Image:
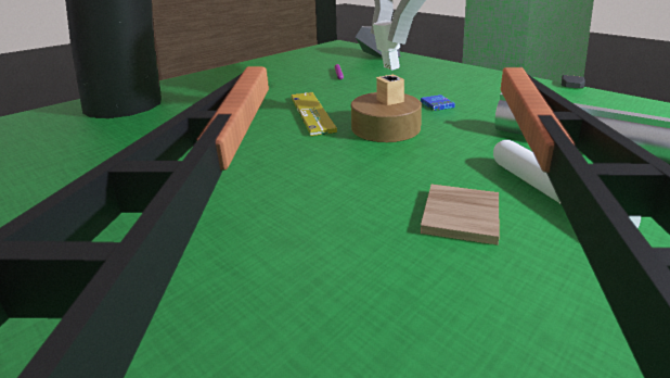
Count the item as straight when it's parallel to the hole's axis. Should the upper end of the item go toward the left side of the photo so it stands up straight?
No
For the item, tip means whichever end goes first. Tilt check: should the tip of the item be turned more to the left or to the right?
left
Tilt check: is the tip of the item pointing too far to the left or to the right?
right
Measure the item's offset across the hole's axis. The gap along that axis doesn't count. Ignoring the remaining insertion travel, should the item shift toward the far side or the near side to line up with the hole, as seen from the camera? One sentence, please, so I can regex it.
It should shift toward the near side.
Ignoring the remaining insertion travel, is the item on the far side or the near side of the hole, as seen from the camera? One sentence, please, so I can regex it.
It is on the far side.
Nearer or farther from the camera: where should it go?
nearer
